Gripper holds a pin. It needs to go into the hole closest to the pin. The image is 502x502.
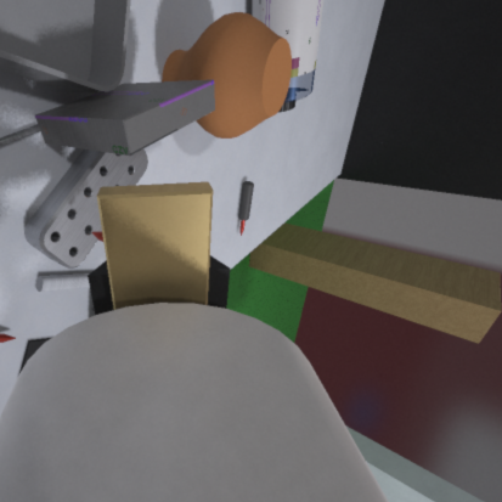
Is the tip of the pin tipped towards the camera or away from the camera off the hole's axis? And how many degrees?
0°
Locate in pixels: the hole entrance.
(72, 214)
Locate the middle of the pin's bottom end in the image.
(92, 232)
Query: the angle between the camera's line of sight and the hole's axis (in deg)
37°
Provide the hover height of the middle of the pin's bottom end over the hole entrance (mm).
22.5 mm
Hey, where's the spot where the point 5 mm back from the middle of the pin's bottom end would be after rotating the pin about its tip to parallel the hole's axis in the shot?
(97, 234)
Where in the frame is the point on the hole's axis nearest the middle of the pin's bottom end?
(95, 222)
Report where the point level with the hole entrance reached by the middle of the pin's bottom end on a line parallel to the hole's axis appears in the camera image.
(69, 223)
